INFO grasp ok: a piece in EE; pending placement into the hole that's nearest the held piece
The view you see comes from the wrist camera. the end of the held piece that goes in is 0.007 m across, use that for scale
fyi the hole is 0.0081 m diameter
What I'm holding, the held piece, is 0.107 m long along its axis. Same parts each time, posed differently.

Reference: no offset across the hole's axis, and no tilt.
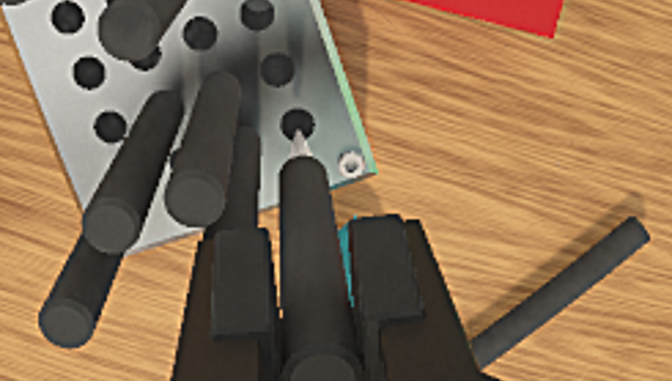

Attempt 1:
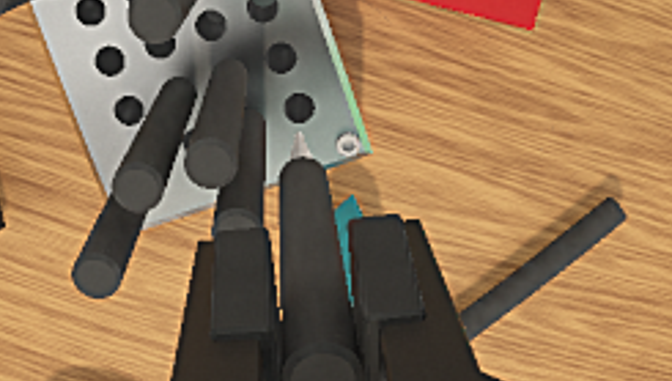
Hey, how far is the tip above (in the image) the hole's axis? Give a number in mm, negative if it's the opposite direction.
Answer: +1.0

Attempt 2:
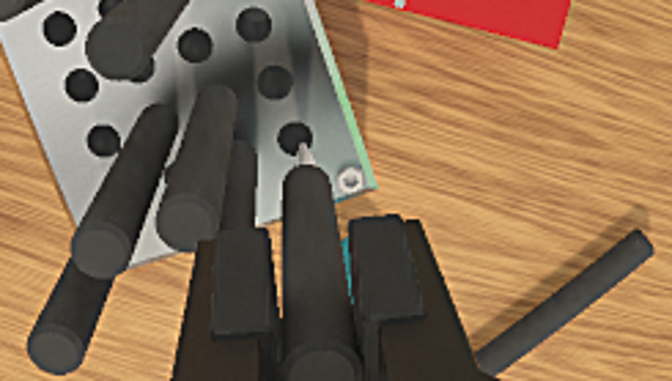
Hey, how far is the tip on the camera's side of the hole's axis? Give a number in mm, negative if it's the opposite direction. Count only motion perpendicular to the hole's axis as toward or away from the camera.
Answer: -1.2

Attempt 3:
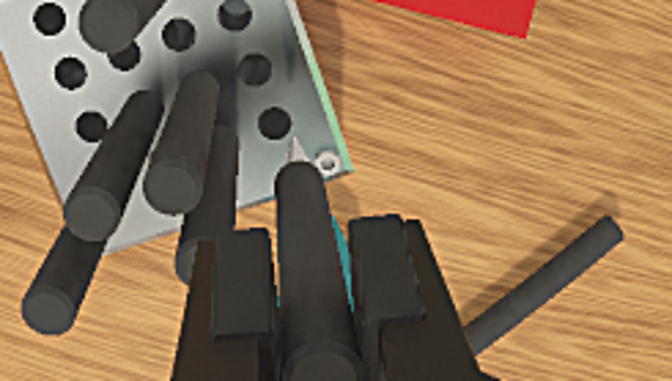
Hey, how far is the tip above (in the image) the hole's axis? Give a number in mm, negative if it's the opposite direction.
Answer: -0.8

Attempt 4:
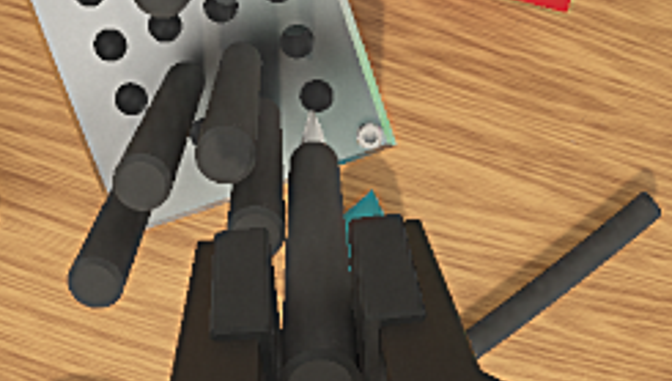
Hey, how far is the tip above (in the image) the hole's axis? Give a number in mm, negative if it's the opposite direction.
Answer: -1.5

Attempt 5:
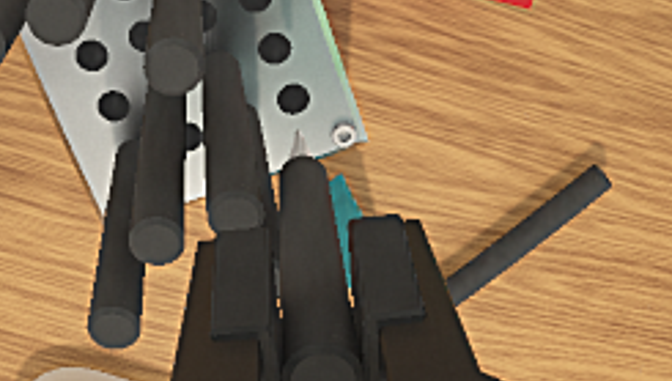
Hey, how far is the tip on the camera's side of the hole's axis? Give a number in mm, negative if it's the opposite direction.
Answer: -0.5

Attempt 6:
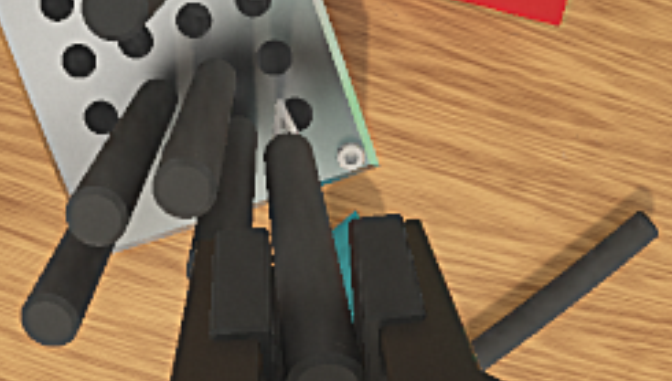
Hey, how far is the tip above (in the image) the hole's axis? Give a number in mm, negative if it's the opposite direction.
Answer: +3.0
